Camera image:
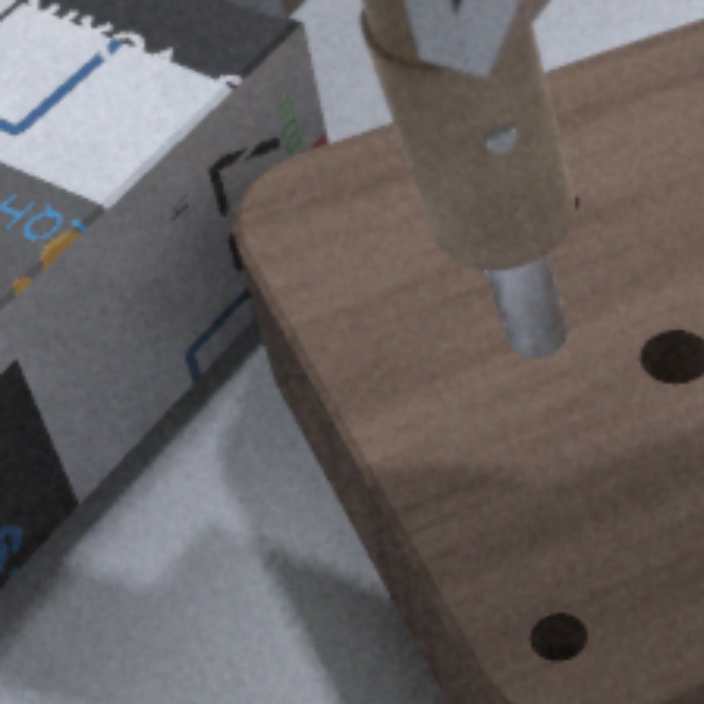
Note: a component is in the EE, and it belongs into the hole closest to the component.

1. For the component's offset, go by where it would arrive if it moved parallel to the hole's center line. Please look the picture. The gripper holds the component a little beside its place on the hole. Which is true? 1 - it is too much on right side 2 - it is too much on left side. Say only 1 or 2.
1
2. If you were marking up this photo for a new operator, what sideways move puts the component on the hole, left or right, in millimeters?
Left, 1.1 mm
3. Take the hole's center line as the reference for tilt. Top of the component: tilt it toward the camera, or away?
Away
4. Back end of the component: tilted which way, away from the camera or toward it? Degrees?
Toward the camera, 4°
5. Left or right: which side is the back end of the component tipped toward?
Left
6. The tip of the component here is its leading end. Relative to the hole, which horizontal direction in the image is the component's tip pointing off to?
Right
